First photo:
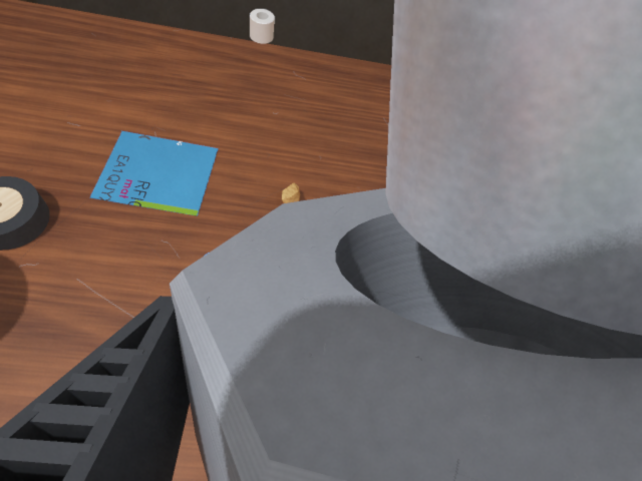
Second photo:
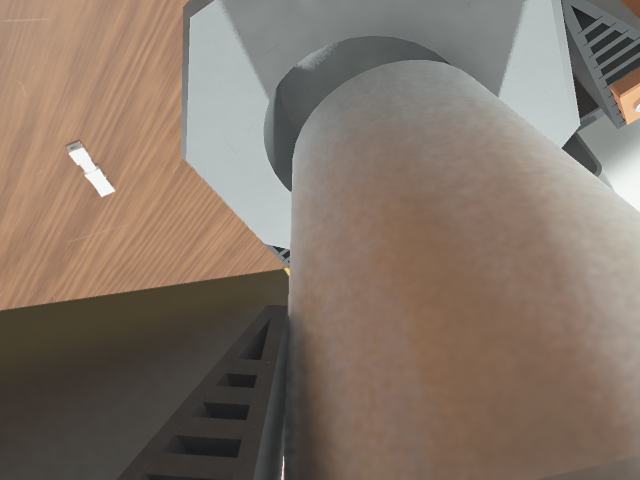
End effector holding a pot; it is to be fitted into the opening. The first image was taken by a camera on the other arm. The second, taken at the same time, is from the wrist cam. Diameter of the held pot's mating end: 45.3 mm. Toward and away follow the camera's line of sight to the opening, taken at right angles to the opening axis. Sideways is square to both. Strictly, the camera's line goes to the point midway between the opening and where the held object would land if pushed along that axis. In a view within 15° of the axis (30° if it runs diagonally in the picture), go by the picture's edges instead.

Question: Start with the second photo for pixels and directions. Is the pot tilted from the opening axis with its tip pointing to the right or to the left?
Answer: left
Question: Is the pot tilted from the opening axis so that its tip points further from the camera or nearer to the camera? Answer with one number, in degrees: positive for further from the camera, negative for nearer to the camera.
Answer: -4
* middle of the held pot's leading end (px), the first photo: (558, 215)
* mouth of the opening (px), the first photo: (506, 253)
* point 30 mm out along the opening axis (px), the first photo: (539, 20)
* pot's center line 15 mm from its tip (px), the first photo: (609, 97)
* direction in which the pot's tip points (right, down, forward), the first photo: [-0.09, 0.85, 0.52]
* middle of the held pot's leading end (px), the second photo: (393, 159)
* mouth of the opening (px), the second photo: (367, 144)
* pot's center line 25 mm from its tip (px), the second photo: (428, 243)
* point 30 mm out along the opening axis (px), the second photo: (369, 235)
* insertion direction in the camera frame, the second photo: [0.07, -0.73, 0.68]
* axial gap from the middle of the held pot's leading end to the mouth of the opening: 7 mm
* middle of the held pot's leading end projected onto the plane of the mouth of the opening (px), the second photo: (391, 142)
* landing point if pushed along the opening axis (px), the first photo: (549, 262)
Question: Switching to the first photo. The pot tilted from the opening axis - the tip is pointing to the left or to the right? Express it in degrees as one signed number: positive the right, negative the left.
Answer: -11
